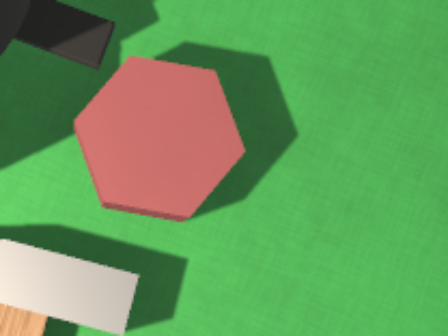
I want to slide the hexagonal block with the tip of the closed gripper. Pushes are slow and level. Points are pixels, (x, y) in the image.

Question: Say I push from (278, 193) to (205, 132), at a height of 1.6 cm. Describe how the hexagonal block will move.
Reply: It slides, and turns counterclockwise by about 25° (seen from above).
